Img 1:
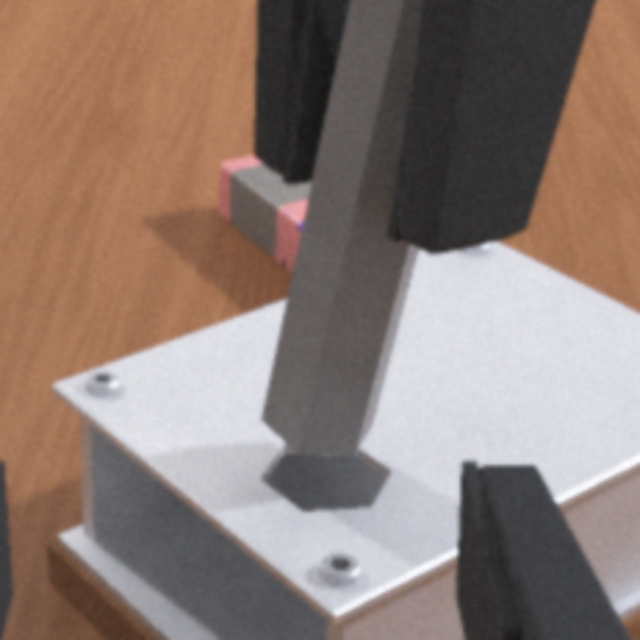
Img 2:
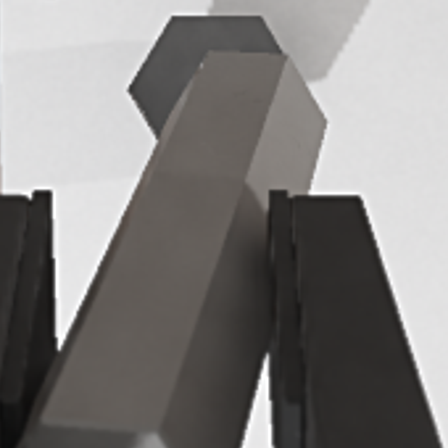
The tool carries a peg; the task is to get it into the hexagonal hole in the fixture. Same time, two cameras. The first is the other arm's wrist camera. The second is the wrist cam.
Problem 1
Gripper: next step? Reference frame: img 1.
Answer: Tilt the peg's back end 9 degrees to the left and 4 degrees further from the camera, pivoting on its leading end. Move the peg 1.7 mm to the right and 2.9 mm nearer to the camera. Then push it straight in.
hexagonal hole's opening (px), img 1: x=326, y=474
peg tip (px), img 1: x=316, y=424
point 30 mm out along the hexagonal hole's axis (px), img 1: x=336, y=282
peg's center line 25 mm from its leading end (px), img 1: x=352, y=273
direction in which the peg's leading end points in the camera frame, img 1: [-0.15, 0.84, 0.53]
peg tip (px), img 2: x=249, y=116
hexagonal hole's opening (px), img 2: x=216, y=90
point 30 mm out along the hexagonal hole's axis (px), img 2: x=218, y=190
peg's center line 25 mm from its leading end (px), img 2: x=211, y=217
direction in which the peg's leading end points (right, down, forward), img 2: [0.19, -0.28, 0.94]
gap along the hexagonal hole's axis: 6.2 mm
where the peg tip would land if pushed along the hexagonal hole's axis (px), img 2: x=247, y=97
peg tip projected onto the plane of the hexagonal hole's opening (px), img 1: x=314, y=462
